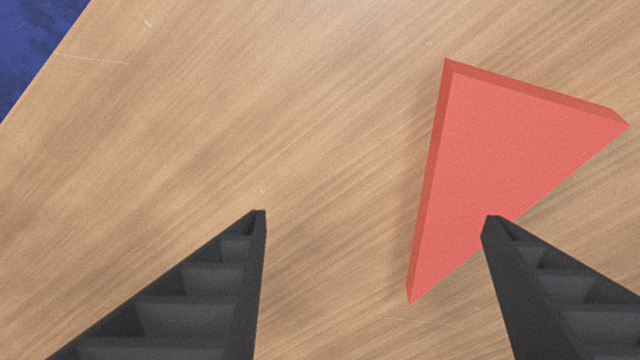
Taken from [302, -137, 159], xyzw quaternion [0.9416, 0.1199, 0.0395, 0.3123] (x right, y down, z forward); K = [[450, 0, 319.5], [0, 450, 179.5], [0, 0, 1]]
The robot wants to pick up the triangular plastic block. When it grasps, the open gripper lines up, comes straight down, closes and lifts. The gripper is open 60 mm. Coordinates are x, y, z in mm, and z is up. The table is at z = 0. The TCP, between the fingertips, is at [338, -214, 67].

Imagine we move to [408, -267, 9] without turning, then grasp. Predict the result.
It's held firmly, and lifts cleanly.

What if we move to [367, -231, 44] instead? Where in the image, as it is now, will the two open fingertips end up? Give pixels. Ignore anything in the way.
[346, 225] and [517, 229]

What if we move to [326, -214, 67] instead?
[224, 213] and [444, 218]
